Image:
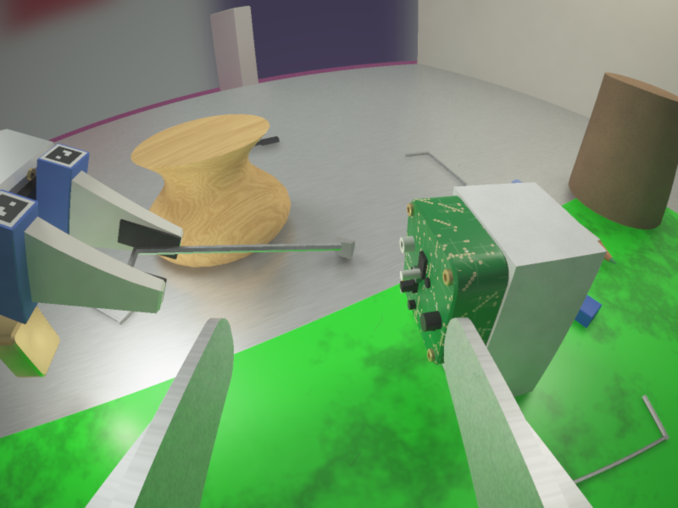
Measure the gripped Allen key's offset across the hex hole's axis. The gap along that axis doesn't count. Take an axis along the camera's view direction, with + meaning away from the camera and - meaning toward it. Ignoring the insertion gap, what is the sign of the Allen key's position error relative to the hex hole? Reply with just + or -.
+

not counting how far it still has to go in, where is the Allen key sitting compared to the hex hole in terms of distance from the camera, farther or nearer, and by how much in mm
farther, 3 mm

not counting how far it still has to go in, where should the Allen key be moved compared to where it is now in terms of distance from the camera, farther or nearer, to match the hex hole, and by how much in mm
nearer, 3 mm

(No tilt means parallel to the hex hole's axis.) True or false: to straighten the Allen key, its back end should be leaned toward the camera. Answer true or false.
false

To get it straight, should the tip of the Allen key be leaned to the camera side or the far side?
Lean it 10° to the camera side.

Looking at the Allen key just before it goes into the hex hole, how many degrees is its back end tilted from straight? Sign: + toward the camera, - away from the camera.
+10°

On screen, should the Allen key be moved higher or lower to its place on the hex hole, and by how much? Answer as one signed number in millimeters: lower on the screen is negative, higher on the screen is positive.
-2 mm

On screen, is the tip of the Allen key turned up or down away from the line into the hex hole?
down

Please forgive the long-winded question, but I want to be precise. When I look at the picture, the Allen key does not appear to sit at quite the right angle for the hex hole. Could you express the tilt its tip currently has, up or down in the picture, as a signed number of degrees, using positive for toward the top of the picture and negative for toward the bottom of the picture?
-5°

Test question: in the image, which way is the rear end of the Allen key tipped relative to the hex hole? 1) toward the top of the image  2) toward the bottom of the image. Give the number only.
1
